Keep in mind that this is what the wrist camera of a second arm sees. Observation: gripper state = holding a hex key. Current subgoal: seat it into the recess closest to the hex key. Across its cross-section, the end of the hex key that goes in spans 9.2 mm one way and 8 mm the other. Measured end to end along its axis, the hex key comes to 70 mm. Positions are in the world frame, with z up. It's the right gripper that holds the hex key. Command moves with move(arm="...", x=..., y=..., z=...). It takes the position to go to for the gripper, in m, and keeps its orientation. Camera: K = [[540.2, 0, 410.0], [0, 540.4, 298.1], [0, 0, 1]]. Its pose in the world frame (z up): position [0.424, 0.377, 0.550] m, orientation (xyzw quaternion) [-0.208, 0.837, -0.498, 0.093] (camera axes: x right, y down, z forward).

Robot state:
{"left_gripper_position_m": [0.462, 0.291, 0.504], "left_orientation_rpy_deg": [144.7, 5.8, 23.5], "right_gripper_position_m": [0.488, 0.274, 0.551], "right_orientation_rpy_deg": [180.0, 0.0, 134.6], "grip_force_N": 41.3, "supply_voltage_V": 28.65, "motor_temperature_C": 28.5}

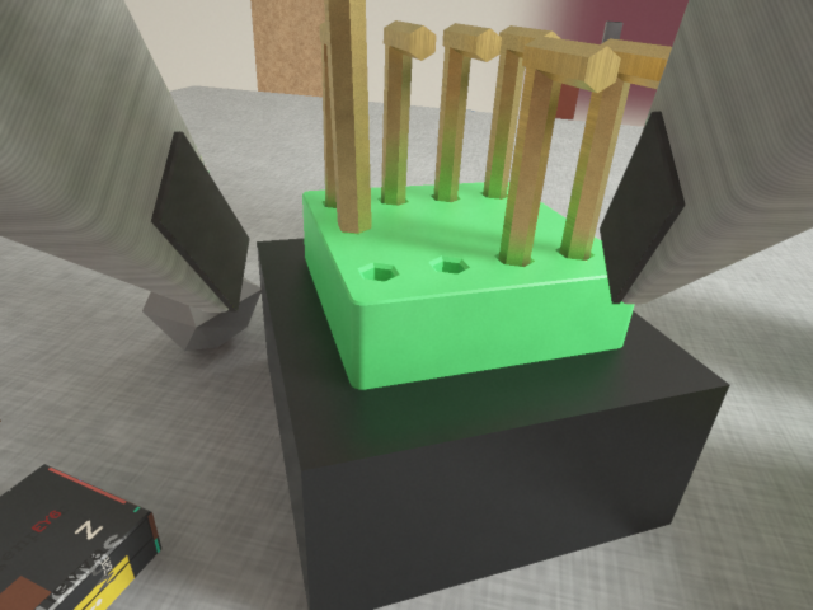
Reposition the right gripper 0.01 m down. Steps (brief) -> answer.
Now at [0.488, 0.274, 0.551]
Move by [0.000, 0.000, -0.010]
x: 0.488 + 0.000 = 0.488
y: 0.274 + 0.000 = 0.274
z: 0.551 - 0.010 = 0.541
=> move(arm="right", x=0.488, y=0.274, z=0.541)
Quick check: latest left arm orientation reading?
[144.7, 5.8, 23.5]
